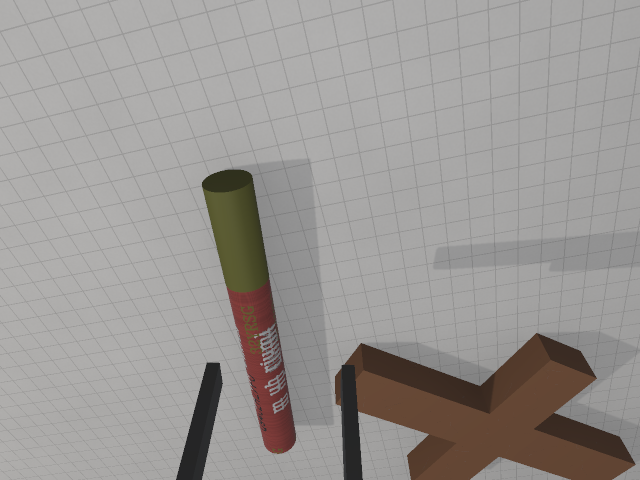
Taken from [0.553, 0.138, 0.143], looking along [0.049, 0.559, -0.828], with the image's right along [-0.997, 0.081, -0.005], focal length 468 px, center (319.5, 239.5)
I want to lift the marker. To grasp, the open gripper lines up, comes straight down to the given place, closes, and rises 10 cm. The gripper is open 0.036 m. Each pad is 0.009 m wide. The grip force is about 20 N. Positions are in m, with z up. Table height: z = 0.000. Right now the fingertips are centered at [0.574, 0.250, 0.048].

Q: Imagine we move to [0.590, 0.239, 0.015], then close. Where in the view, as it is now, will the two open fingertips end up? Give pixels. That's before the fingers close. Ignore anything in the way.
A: [188, 278] and [291, 280]

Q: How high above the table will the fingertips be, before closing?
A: 0.015 m

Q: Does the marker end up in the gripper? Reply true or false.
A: false
